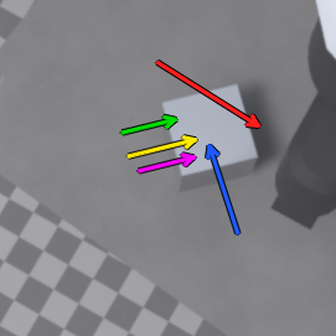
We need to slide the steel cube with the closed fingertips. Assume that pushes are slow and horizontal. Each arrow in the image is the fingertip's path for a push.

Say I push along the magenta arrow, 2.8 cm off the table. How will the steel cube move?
It slides, and turns counterclockwise by about 20° (seen from above).
